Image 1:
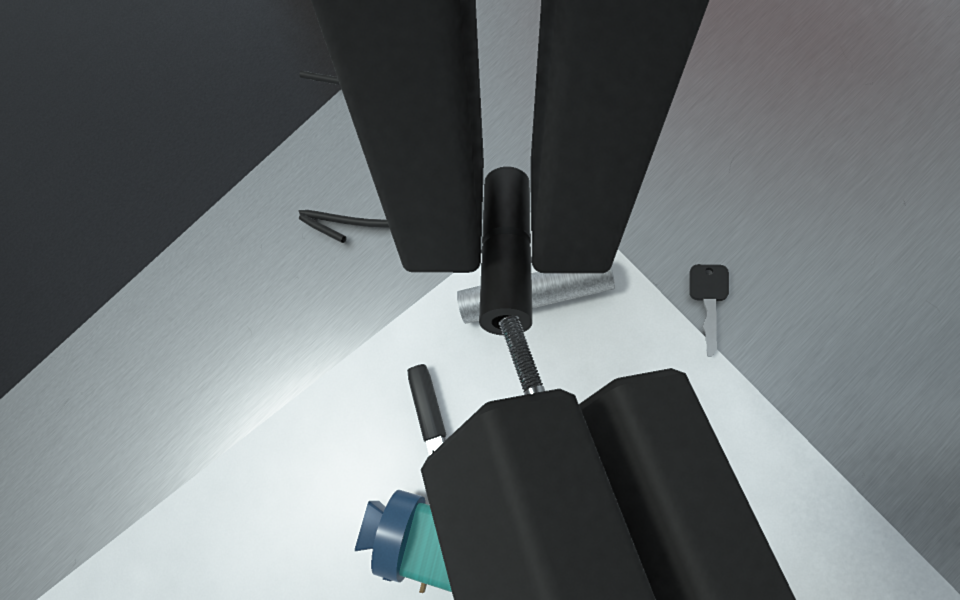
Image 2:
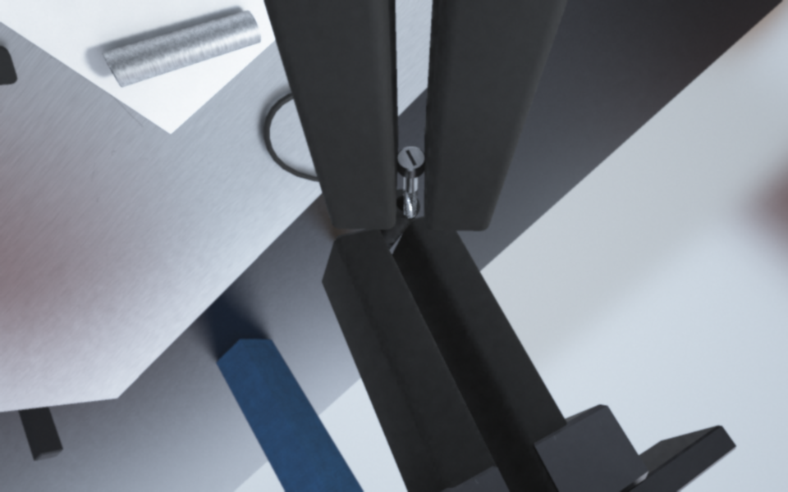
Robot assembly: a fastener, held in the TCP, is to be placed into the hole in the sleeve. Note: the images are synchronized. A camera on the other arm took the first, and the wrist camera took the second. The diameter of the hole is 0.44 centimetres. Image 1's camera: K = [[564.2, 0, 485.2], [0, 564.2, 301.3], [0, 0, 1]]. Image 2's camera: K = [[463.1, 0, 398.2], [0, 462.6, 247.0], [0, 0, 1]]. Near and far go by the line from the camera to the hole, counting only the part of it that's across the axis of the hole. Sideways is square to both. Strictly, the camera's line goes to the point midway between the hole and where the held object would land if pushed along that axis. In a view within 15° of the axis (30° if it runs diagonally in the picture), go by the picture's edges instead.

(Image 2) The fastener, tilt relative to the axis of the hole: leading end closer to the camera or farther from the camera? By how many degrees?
Farther, 11°
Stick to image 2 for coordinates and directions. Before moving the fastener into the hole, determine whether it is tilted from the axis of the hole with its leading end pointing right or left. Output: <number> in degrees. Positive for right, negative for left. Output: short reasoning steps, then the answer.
Leading end at (410, 212)
20 mm back along its center line: (411, 161)
If it were straight, that would be at (446, 164)
The difference has a component of 30.1 px left
At about 5.12 px/mm, that's 30.1 / 5.12 = 5.9 mm
Its tail end leans asin(5.9 / 20) = 17° that way, so its leading end points right
Answer: 17
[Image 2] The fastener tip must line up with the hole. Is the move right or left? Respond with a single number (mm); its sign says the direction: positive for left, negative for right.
2.3
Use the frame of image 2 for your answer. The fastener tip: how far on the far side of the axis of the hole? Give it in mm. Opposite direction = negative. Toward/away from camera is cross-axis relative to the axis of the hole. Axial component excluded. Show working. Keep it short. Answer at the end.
Image 2: leading end at (410, 212), hole at (404, 203)
Image 1: leading end at (508, 320), hole at (505, 322)
Let g be the gap along the axis, d the offset away from image 2's camera, and s the offset to the right in image 2
s ≈ 2.3 mm
In image 2 it looks -0.9 mm out along the axis: 0.6 g + 0.8 d - 0.01 s = -0.9
In image 1 it looks -0.4 mm out along the axis: 0.86 g + 0.3 d - 0.41 s = -0.4
Solving: g = 1.4 mm, d = -2.1 mm
Answer: -2.1
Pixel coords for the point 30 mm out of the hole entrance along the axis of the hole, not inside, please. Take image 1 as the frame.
(504, 535)
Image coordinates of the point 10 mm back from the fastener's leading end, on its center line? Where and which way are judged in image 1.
(531, 384)
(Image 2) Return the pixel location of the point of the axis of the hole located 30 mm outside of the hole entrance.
(460, 123)
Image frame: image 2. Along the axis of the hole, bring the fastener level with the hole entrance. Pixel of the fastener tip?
(407, 215)
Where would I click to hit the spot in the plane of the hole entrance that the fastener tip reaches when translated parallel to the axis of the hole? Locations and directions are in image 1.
(508, 311)
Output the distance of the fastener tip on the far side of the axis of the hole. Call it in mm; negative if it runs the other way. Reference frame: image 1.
-3.2
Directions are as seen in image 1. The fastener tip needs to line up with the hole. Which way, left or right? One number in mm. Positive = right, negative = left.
-0.4
